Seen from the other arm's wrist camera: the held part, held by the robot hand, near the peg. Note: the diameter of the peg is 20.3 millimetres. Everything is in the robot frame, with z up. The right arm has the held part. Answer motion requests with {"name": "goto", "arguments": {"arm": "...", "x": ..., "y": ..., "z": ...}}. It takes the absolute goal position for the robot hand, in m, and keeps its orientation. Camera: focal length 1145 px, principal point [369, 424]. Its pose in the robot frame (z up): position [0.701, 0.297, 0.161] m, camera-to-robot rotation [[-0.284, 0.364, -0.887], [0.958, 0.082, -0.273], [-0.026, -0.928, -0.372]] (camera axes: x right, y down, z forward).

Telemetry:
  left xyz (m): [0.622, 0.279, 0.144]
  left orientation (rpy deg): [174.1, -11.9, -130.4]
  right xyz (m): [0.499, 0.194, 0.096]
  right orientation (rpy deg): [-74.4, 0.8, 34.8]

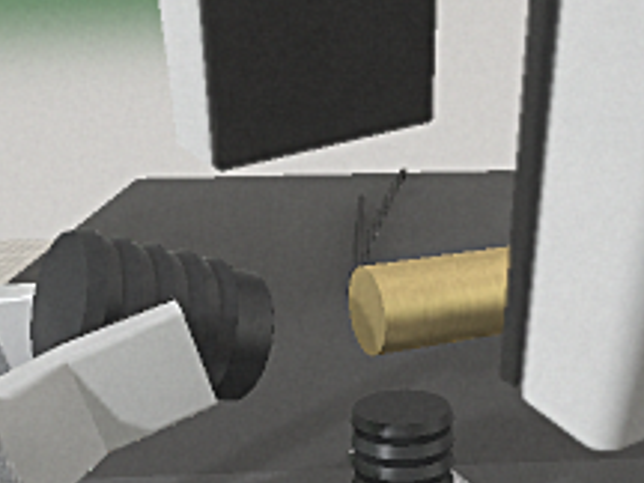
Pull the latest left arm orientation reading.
[174.1, -11.9, -130.4]
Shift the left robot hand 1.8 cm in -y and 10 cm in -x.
{"name": "goto", "arguments": {"arm": "left", "x": 0.522, "y": 0.261, "z": 0.144}}
